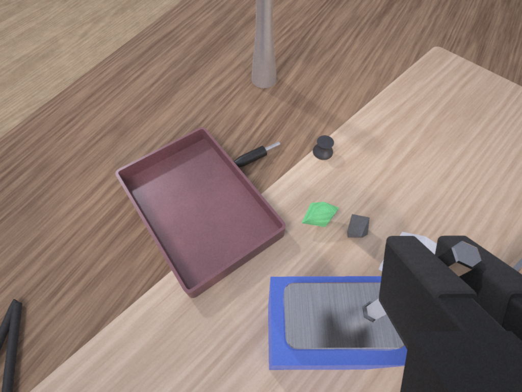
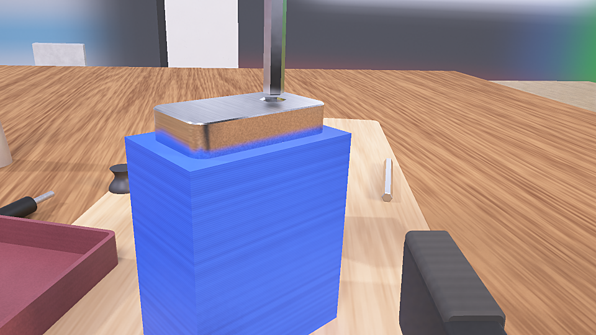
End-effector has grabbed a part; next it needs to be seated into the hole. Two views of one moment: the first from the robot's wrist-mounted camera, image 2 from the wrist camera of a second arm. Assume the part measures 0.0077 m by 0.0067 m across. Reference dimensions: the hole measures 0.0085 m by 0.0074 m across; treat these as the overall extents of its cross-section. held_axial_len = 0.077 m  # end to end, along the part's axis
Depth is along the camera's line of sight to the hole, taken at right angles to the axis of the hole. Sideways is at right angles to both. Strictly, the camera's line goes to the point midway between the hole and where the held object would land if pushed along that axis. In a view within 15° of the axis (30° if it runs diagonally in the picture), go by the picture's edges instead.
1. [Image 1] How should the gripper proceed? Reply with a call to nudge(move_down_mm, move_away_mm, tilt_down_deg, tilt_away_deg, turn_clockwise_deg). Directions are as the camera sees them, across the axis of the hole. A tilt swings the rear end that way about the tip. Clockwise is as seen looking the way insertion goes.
nudge(-0.2, -0.2, 0, 0, 0)
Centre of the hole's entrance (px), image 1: (372, 311)
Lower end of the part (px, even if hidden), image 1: (374, 311)
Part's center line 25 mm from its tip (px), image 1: (393, 299)
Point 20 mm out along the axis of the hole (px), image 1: (386, 302)
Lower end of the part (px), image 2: (273, 93)
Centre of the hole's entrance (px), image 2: (272, 99)
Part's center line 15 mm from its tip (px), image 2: (274, 51)
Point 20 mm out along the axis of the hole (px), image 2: (273, 42)
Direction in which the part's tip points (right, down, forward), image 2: [-0.04, 0.94, 0.35]
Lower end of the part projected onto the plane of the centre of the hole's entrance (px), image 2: (273, 99)
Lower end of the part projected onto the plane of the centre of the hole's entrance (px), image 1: (372, 312)
